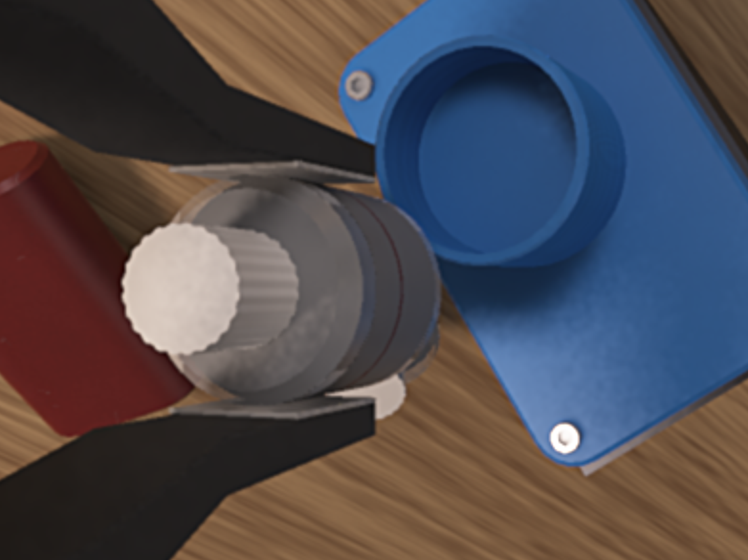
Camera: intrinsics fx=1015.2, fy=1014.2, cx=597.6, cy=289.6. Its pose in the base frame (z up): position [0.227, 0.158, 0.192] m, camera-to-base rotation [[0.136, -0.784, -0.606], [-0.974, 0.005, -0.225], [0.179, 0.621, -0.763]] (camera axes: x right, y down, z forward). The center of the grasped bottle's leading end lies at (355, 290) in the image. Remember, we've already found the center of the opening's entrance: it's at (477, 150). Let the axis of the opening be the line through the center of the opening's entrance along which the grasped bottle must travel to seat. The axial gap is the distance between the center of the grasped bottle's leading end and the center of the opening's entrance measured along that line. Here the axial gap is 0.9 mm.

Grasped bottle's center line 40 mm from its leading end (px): (181, 288)
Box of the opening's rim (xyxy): [384, 45, 576, 253]
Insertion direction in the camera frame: [0.27, -0.02, 0.96]
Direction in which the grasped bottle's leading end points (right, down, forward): [0.22, 0.01, 0.98]
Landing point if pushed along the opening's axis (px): (358, 290)
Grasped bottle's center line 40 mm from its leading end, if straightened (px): (162, 297)
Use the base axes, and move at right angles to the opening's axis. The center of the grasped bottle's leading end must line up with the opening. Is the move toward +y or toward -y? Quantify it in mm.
-y, 16 mm
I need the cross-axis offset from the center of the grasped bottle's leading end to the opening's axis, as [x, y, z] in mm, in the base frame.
[20.8, -16.1, -4.8]
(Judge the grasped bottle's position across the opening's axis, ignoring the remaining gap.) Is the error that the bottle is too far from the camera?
Yes
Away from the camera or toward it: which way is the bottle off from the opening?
away
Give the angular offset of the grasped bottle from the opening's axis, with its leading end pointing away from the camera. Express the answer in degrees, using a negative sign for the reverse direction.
3.2
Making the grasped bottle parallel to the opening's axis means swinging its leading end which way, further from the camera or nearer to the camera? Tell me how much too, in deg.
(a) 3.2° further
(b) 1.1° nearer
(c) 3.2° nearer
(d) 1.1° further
c
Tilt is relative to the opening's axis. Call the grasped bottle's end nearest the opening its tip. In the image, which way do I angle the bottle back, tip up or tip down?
Tip up
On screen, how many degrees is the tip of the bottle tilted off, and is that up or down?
1.6°, down
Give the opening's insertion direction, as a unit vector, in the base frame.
[-0.53, -0.48, -0.69]
